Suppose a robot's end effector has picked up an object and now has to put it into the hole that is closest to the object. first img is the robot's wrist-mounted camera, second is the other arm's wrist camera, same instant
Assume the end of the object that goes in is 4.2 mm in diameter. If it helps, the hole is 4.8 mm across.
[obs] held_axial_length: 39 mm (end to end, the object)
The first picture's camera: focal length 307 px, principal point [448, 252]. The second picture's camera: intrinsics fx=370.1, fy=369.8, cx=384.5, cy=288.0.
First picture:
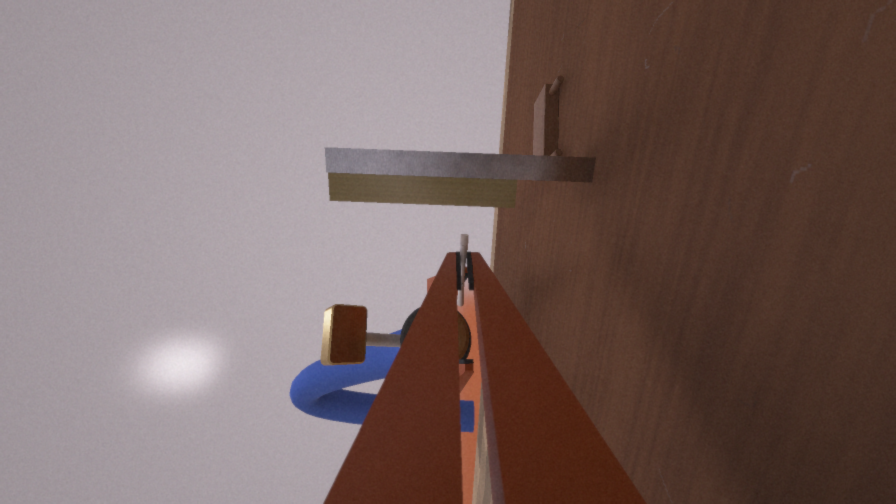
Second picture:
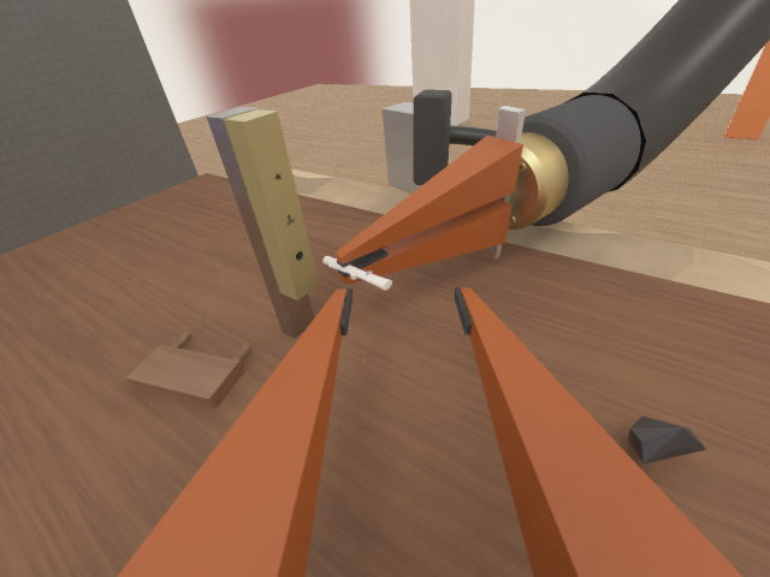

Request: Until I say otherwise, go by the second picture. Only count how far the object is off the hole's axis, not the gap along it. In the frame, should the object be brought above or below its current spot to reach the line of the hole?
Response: Below

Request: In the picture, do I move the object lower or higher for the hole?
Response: Move it lower in the picture.

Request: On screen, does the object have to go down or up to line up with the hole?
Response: Down

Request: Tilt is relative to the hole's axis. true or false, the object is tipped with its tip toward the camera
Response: false

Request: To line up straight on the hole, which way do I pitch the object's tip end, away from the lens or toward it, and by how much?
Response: Toward the lens, 3.1°

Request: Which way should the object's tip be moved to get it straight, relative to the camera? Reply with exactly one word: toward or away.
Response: toward

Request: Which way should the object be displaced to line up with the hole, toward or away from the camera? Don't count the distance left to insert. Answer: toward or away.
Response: toward

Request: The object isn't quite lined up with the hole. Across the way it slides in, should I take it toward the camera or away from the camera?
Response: toward

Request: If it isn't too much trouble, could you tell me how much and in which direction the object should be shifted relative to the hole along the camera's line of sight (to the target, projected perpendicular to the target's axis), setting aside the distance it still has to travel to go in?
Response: 2.6 mm toward the camera

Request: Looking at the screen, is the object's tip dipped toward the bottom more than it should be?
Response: No
